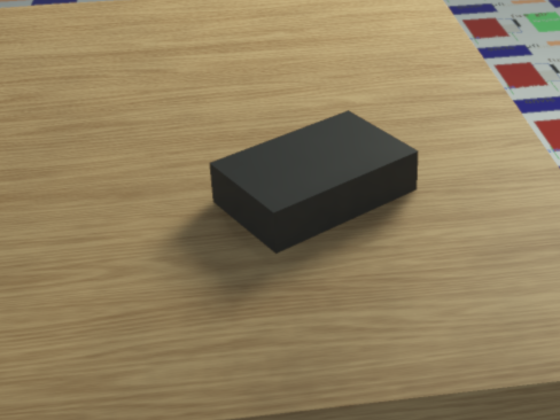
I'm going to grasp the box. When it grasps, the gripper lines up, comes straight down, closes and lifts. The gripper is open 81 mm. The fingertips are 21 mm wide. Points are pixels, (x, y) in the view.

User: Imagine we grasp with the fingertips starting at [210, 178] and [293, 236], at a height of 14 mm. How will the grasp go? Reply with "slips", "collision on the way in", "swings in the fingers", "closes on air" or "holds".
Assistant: holds
